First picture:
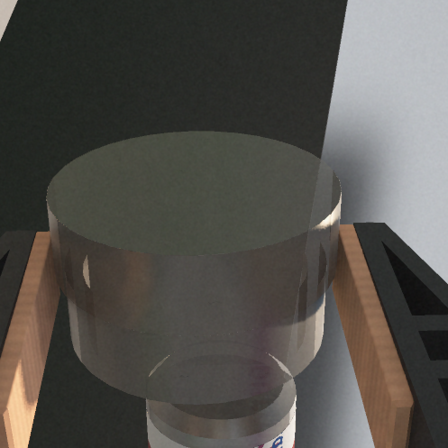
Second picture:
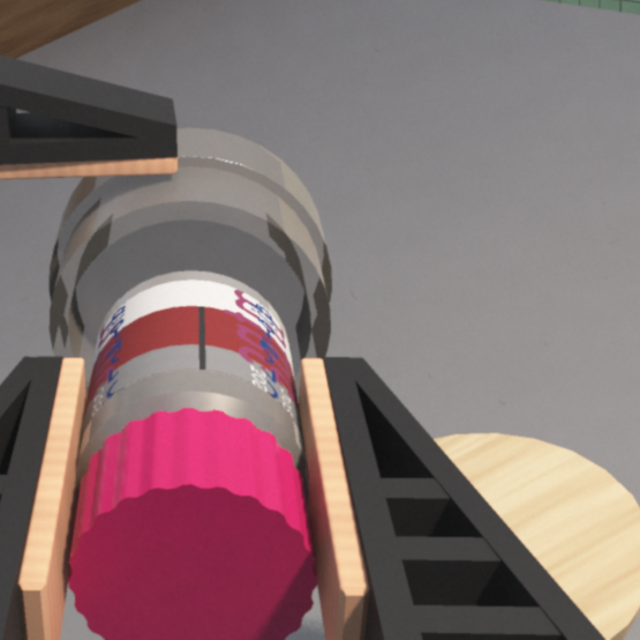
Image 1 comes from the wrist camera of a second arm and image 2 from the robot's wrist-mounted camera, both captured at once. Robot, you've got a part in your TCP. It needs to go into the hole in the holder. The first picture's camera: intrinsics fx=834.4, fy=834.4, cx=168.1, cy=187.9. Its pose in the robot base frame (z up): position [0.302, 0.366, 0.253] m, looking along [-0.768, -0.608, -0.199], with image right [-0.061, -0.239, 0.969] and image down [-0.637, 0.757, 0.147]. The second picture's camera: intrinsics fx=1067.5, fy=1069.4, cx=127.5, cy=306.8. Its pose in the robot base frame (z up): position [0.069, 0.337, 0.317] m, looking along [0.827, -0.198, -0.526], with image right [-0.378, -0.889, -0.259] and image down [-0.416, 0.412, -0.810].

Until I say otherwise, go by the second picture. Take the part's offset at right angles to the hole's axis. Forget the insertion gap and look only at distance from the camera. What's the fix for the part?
Move it away from the camera.
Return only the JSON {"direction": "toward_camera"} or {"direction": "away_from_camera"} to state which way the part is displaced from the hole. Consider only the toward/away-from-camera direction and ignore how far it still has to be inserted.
{"direction": "toward_camera"}
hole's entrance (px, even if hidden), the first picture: [196, 322]
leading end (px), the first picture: [220, 377]
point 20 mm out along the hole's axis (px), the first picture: [198, 423]
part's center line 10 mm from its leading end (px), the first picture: [220, 425]
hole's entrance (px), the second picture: [188, 330]
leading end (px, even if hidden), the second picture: [191, 348]
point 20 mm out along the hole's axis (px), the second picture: [188, 412]
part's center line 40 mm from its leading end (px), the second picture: [191, 565]
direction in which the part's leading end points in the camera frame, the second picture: [0.05, -0.48, 0.87]
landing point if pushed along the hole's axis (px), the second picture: [192, 307]
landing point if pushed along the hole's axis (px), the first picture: [219, 320]
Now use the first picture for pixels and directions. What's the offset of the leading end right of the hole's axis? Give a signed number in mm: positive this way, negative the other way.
3.7
